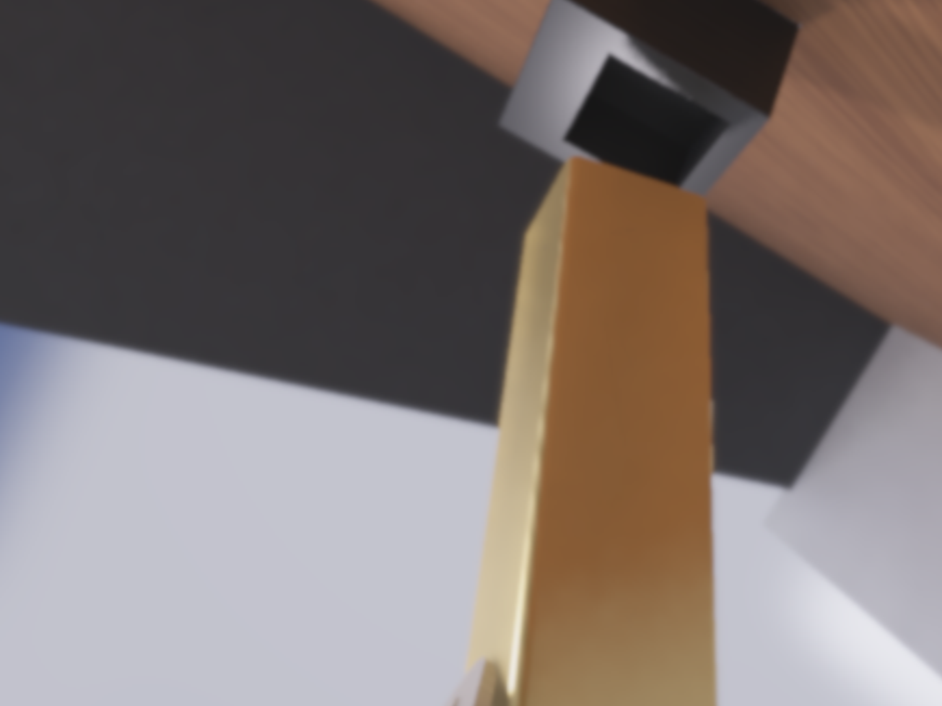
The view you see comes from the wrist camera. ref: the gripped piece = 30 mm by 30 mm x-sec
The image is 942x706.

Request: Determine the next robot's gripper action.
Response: Swing the gripped piece's rear end 15.9 deg to the left, pivoting on its tip. Move the gripped piece 2.3 mm to the left and 3.2 mm further from the camera. Then guide it straight in.
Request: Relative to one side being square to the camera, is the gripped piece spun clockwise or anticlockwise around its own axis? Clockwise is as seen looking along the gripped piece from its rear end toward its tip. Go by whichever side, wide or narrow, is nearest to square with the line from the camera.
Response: Clockwise
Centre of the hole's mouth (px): (641, 132)
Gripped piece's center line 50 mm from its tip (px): (598, 440)
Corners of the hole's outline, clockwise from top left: (608, 51), (731, 123), (669, 201), (561, 140)
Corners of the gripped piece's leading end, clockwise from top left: (570, 153), (709, 198), (646, 275), (523, 240)
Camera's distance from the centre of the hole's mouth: 19.0 cm
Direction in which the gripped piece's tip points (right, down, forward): [0.07, -0.82, 0.56]
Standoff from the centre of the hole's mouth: 31.0 mm
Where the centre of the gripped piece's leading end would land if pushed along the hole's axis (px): (654, 127)
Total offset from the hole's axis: 3.9 mm
